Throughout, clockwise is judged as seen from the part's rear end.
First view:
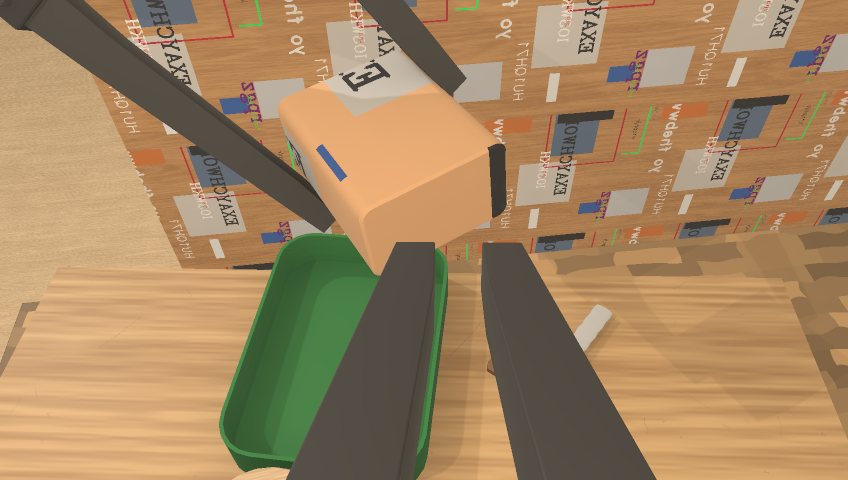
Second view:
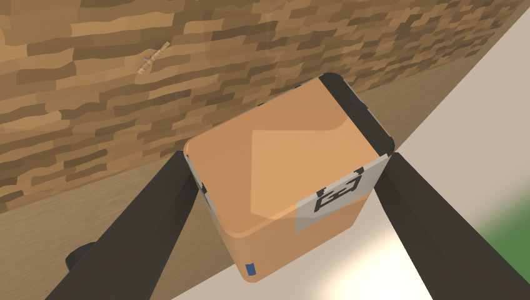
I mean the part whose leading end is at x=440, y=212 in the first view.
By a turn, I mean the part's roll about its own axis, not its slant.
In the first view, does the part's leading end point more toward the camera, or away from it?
Toward
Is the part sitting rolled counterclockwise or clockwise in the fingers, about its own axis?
Counterclockwise
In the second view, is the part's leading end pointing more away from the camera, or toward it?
Away
